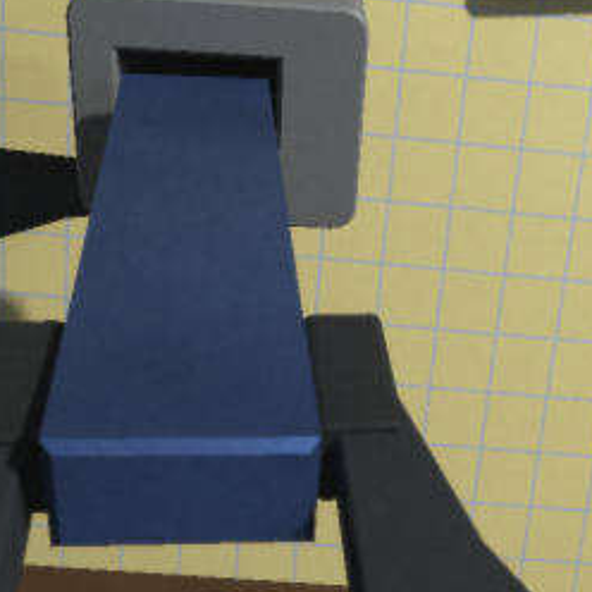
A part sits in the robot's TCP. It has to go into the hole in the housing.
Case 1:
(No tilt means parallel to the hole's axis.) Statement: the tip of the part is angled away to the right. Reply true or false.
false

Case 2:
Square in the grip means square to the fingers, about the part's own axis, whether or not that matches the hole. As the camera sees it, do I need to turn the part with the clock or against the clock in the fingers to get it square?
against

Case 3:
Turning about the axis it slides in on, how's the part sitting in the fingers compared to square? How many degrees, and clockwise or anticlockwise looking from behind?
2 degrees clockwise
